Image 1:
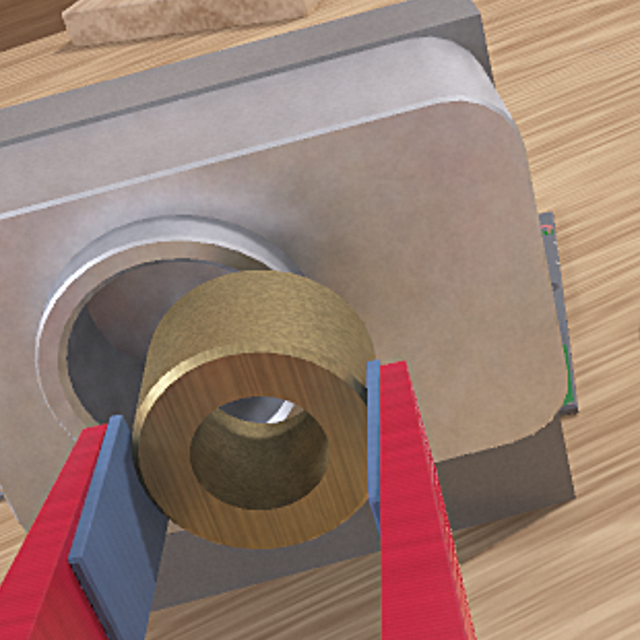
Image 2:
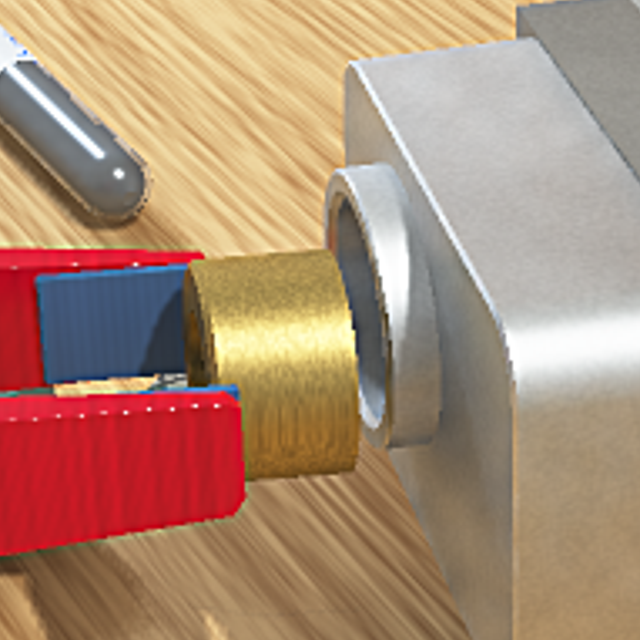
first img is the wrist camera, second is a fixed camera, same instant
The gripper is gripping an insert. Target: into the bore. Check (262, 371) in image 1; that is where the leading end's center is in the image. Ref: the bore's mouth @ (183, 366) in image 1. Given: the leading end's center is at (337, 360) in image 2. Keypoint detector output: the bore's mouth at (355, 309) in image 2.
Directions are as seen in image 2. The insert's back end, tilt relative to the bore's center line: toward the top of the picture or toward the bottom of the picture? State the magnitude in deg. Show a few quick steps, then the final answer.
Leading end at (337, 360)
10 mm back along its center line: (255, 367)
If it were straight, that would be at (256, 371)
The difference has a component of 3.9 px toward the top of the picture
At about 8.3 px/mm, that's 3.9 / 8.3 = 0.5 mm
Its back end leans asin(0.5 / 10) = 3° that way, so its leading end points toward the bottom of the picture
So: 3° up
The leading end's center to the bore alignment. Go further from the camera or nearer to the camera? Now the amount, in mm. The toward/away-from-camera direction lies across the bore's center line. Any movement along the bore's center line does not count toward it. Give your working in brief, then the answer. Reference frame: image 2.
Image 2: leading end at (337, 360), bore at (355, 309)
Image 1: leading end at (262, 371), bore at (183, 366)
Let g be the gap along the axis, d the offset away from image 2's camera, and s the offset downward in image 2
s ≈ 5.9 mm
In image 2 it looks 3.1 mm out along the axis: 0.98 g + 0.19 d = 3.1
In image 1 it looks 9.4 mm across the axis (right is positive): -0.6 d + 0.8 s = 9.4
Solving: g = 4.7 mm, d = -7.8 mm
So: 7.8 mm further
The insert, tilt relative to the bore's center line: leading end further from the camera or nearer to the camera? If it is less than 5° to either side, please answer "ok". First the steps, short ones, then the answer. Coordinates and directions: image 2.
If it were straight, the insert would be seen about 80° from end-on
It's seen about 81° from end-on
Its back end leans 81 - 80 = 1° further from the camera, so its leading end points nearer to the camera
So: ok
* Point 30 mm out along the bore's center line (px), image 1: (174, 525)
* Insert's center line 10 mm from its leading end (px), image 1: (261, 418)
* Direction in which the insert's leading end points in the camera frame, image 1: [-0.09, -0.48, 0.87]
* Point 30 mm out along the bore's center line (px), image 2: (118, 340)
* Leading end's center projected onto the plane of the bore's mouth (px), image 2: (374, 355)
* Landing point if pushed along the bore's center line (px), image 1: (261, 351)
